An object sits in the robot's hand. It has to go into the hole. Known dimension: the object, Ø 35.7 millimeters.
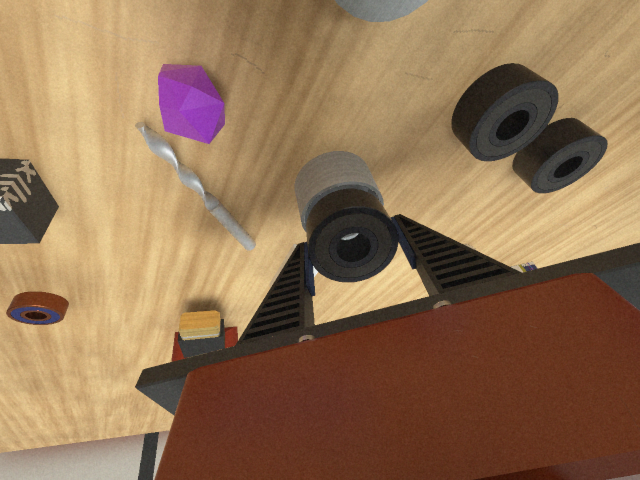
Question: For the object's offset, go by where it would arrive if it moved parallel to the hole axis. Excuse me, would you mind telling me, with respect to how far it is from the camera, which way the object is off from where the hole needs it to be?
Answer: Too near the camera
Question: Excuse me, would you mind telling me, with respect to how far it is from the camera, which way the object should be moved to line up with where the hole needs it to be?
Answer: Farther from the camera
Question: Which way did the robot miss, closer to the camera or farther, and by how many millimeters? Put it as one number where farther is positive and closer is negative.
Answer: -3 mm
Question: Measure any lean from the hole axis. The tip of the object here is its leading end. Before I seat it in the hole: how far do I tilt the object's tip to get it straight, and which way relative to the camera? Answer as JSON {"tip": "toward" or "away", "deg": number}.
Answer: {"tip": "toward", "deg": 20}
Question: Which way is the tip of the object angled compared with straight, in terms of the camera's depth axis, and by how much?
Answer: Away from the camera, 20°
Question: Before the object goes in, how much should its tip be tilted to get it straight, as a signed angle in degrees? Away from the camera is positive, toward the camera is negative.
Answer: -20°
